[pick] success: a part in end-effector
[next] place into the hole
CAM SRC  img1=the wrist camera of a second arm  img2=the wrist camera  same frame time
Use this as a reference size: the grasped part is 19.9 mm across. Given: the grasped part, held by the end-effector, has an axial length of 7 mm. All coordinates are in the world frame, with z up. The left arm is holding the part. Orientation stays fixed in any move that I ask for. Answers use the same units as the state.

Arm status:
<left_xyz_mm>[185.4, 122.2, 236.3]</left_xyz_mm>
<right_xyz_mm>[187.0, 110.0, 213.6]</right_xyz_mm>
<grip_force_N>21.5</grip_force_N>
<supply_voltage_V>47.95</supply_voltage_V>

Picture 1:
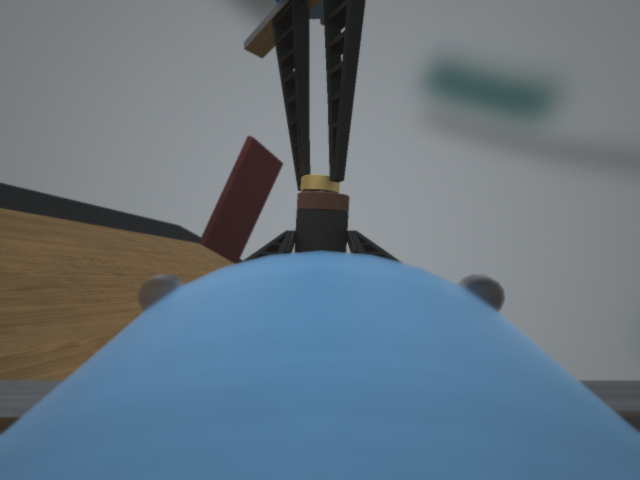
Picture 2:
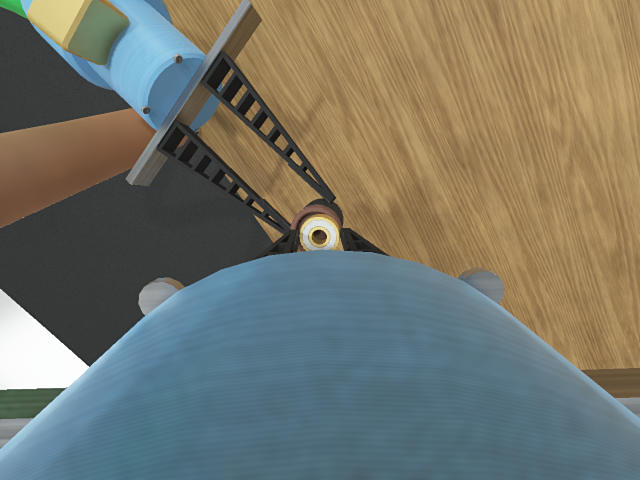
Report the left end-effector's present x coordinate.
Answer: 185.4
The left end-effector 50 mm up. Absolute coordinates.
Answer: [185.4, 122.2, 286.3]
